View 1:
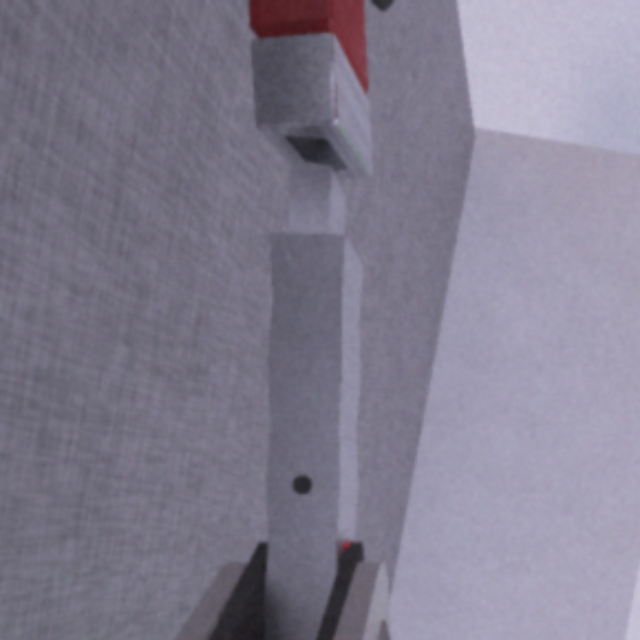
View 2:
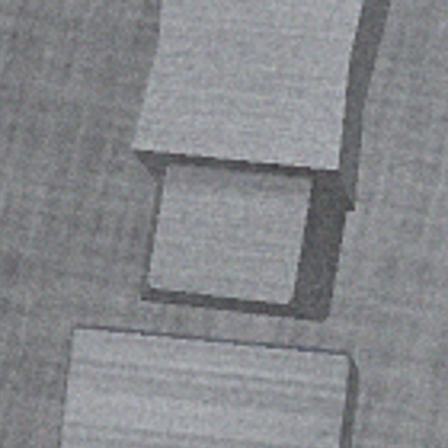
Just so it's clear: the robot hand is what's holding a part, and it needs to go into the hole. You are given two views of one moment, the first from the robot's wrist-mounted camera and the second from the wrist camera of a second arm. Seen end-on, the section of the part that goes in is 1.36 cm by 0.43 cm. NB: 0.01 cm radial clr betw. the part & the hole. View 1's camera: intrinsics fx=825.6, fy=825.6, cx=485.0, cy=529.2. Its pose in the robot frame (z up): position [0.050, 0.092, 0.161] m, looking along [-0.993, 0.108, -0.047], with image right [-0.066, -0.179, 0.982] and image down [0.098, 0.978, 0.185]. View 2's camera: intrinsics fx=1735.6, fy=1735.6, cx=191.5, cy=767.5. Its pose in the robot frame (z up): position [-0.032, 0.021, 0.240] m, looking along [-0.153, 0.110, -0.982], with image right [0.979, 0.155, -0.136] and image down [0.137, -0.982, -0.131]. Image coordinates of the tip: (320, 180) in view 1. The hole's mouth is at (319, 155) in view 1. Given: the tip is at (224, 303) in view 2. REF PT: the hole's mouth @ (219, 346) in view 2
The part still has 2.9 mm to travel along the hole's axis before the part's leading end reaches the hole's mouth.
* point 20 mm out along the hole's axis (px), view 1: (329, 324)
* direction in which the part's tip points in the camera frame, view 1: [0.03, -1.00, -0.06]
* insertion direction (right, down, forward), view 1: [-0.04, -0.99, -0.10]
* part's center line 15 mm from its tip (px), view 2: (262, 81)
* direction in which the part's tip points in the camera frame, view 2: [-0.17, 0.98, 0.04]
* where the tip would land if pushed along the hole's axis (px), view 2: (219, 346)
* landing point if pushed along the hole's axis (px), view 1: (319, 155)

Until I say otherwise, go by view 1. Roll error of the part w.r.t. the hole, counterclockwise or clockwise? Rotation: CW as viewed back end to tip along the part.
clockwise

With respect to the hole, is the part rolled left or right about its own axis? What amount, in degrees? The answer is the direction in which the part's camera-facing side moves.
right, 4°

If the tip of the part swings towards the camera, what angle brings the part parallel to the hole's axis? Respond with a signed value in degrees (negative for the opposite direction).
1

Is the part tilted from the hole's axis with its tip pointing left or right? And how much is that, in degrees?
right, 4°

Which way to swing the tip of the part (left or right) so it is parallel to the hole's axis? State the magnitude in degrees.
left, 4°

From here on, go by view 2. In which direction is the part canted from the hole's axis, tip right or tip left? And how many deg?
left, 3°

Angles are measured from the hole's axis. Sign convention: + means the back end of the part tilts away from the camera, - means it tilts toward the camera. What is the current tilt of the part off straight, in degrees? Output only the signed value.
+4

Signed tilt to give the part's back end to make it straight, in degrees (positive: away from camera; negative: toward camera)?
-4°
